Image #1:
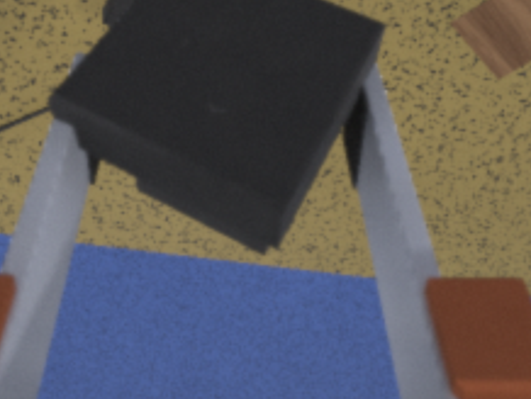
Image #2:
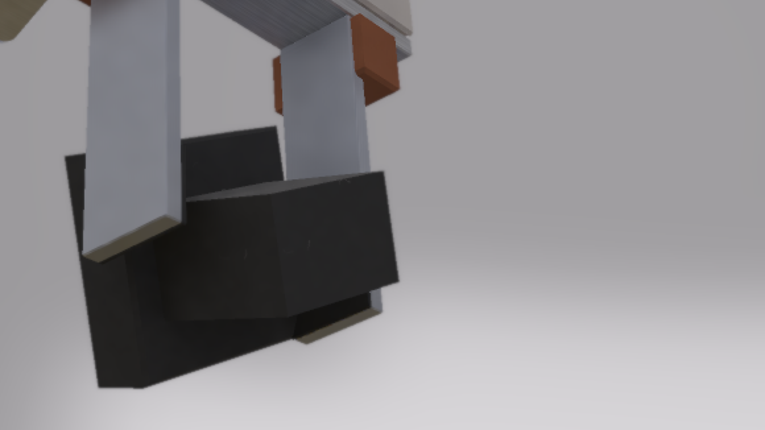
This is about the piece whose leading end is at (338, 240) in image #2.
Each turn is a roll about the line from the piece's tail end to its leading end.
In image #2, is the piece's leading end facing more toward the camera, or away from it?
toward

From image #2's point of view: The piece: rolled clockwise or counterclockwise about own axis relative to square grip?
counterclockwise

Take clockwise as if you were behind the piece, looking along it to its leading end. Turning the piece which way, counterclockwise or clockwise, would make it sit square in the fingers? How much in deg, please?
counterclockwise, 28.2 degrees

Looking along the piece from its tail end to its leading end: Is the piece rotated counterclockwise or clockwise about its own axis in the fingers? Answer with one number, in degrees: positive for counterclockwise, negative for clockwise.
-28.2

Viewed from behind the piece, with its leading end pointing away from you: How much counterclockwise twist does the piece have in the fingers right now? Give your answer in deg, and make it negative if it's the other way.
-28.2
